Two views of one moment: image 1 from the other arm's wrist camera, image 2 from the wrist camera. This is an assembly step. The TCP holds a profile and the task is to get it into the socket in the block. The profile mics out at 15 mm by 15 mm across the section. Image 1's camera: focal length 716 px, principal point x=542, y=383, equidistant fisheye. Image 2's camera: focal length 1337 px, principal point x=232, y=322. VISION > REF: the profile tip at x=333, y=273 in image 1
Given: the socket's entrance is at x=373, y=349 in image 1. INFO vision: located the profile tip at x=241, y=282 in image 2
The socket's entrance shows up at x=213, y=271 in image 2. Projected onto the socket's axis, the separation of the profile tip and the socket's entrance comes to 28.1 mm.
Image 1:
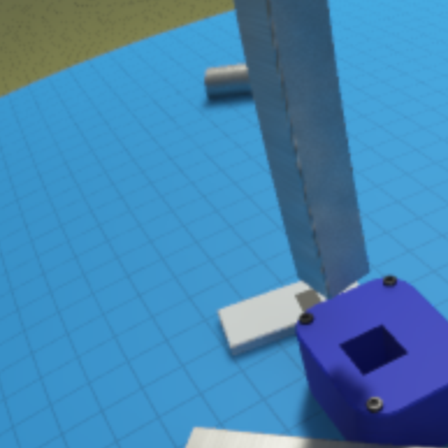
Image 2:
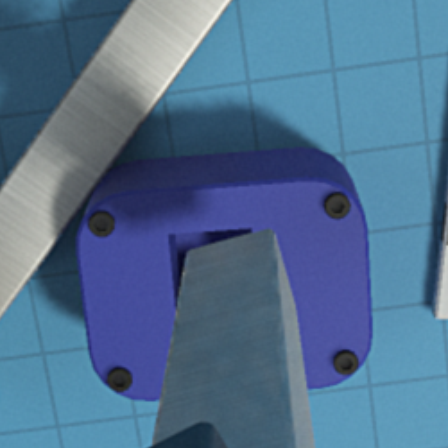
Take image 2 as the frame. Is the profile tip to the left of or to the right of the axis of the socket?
right
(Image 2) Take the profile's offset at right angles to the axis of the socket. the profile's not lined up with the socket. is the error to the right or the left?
to the right
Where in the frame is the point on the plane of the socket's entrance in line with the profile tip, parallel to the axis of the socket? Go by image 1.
x=345, y=347
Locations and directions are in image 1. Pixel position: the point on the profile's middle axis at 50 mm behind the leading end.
x=299, y=111
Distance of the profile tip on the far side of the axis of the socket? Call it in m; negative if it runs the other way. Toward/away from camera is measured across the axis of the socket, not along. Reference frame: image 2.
-0.0070
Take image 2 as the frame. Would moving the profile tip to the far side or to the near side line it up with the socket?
far side
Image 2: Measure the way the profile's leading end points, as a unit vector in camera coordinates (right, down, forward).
[0.01, -0.28, 0.96]
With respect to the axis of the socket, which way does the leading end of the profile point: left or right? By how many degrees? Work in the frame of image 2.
right, 1°
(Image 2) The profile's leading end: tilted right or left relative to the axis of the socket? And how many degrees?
right, 1°
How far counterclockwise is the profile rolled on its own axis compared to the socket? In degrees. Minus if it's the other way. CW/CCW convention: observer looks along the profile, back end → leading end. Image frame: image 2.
11
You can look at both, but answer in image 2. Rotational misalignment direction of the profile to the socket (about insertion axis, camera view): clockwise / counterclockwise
counterclockwise
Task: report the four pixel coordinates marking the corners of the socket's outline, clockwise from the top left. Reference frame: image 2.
x=167, y=234, x=251, y=227, x=258, y=307, x=175, y=313
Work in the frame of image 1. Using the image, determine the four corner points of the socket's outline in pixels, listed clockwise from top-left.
x=338, y=344, x=382, y=324, x=408, y=353, x=363, y=375
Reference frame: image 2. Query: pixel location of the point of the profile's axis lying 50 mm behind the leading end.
x=240, y=378
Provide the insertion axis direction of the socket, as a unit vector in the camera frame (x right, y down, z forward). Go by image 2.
[0.00, -0.34, 0.94]
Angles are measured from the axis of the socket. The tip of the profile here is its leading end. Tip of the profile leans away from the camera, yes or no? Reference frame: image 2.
Yes
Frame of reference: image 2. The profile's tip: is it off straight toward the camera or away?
Away, by 4°.
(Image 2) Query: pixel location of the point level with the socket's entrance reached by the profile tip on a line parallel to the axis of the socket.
x=240, y=235
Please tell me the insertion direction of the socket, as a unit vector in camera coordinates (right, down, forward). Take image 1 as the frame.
[-0.07, 0.67, 0.74]
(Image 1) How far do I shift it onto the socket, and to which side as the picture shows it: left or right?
8.1 mm to the right
